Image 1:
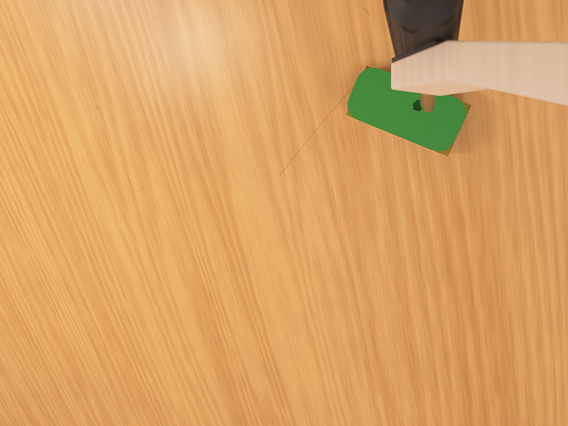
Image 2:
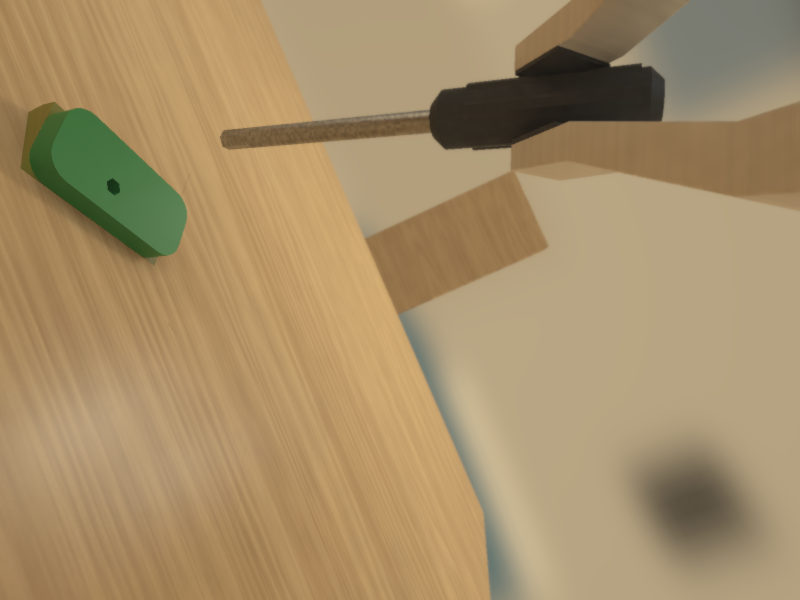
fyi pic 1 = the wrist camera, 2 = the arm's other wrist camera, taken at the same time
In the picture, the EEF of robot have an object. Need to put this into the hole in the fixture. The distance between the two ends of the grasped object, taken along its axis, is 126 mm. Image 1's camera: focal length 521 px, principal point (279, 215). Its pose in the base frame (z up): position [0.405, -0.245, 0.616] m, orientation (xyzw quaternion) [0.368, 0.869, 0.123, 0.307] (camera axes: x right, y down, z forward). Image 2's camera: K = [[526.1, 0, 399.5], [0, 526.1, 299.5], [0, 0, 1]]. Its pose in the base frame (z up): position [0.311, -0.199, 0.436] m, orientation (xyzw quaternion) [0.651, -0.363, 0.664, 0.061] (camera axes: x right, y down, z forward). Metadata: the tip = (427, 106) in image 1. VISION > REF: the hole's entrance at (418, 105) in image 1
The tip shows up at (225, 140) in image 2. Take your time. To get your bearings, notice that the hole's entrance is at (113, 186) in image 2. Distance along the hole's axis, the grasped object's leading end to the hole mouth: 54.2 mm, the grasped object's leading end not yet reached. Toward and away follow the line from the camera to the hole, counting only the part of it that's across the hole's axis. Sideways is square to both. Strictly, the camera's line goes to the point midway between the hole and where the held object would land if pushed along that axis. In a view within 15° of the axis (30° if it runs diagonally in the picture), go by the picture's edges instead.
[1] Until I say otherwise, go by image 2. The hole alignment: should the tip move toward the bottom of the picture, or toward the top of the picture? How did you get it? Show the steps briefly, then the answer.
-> Tip at (225, 140), hole at (113, 186)
Gap along the axis ≈ 54.2 mm
Pushed straight in, it lands at (93, 165)
Its miss has a component of 24.6 px toward the top of the picture
Scale that way ≈ 2.98 px/mm
Offset = 24.6 / 2.98 = 8.3 mm
Answer: Down

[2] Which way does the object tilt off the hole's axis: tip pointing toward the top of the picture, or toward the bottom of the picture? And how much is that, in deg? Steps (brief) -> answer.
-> Tip at (225, 140)
50 mm back along its center line: (368, 127)
If it were straight, that would be at (371, 111)
The difference has a component of 14.9 px toward the bottom of the picture
At about 3.67 px/mm, that's 14.9 / 3.67 = 4.1 mm
Its back end leans asin(4.1 / 50) = 5° that way, so its tip points toward the top of the picture
Answer: Up, 5 degrees

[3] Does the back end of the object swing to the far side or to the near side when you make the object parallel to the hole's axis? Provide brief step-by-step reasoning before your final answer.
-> Tip at (225, 140)
50 mm back along its center line: (368, 127)
If it were straight, that would be at (371, 111)
The difference has a component of 4.9 px to the near side
At about 1.08 px/mm, that's 4.9 / 1.08 = 4.5 mm
Its back end leans asin(4.5 / 50) = 5° that way, so its tip points to the far side
Answer: Far side

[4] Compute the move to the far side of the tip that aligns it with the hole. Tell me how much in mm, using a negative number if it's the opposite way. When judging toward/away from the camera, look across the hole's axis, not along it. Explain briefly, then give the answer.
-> Tip at (225, 140), hole at (113, 186)
Gap along the axis ≈ 54.2 mm
Pushed straight in, it lands at (93, 165)
Its miss has a component of 11.7 px to the near side
Scale that way ≈ 2.17 px/mm
Offset = 11.7 / 2.17 = 5.4 mm
Answer: 5.4
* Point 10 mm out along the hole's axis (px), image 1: (416, 103)
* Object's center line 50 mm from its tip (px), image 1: (426, 77)
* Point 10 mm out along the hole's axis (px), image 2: (135, 183)
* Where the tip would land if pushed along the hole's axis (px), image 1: (434, 114)
